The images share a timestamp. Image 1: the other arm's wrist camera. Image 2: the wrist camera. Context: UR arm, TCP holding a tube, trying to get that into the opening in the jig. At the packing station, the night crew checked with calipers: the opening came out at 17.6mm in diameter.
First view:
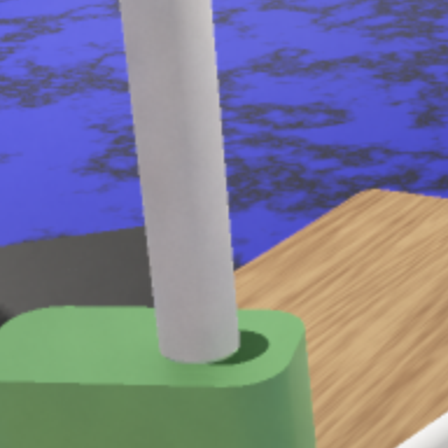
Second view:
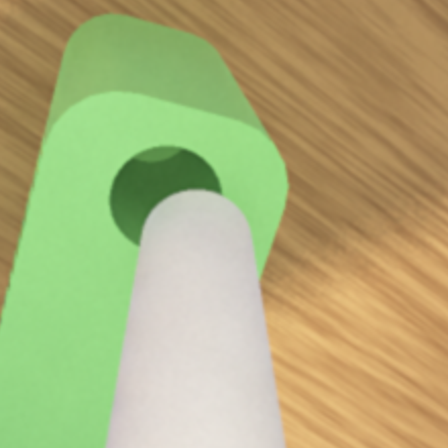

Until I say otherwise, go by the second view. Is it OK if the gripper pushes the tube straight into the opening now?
Not yet. Tilt the tube's tail end 5° to the right and 3° further from the camera, pivoting on its tip. Shift the tube 0.3 cm to the left and 0.7 cm nearer to the camera. Then push it straight in.
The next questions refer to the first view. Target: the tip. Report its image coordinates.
(200, 351)
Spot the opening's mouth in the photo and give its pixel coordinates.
(229, 347)
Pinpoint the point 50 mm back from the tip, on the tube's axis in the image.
(176, 112)
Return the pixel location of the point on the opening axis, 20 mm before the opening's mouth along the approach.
(217, 261)
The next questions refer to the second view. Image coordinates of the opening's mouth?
(166, 200)
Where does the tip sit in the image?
(196, 240)
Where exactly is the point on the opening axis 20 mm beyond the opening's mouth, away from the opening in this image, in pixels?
(175, 249)
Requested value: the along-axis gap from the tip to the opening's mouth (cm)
0.2 cm
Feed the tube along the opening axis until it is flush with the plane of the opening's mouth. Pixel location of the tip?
(195, 236)
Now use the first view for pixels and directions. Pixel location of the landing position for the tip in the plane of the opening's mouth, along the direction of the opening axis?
(201, 359)
